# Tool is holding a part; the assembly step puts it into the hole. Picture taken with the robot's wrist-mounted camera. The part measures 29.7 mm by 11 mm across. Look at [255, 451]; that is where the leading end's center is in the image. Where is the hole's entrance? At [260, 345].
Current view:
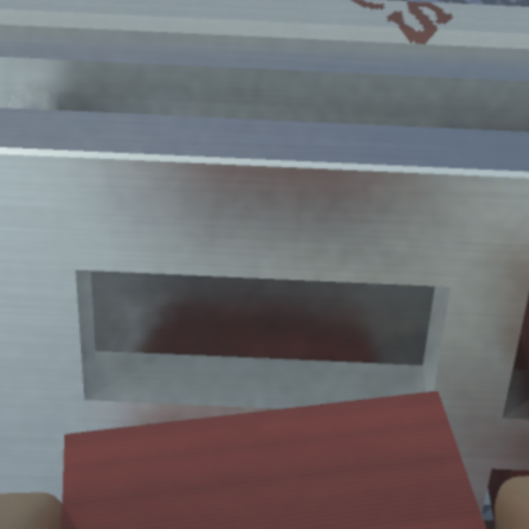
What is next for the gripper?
Swing the part's back end 9 deg to the left, pivoting on its leading end. Twist it 4 deg clockwise, as seen from its back end. Move the part 5.5 mm away from the viewer. Then slide it straight in.
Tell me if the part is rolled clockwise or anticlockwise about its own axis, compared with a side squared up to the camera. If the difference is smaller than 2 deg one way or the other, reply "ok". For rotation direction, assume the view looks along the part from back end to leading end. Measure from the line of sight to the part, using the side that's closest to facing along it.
clockwise
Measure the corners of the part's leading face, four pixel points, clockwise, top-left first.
[75, 432], [426, 391], [420, 469], [89, 510]
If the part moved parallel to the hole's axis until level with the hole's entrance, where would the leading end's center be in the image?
[262, 302]
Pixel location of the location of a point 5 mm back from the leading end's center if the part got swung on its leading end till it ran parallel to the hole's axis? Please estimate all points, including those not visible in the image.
[253, 500]
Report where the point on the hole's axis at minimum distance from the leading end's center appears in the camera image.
[253, 497]
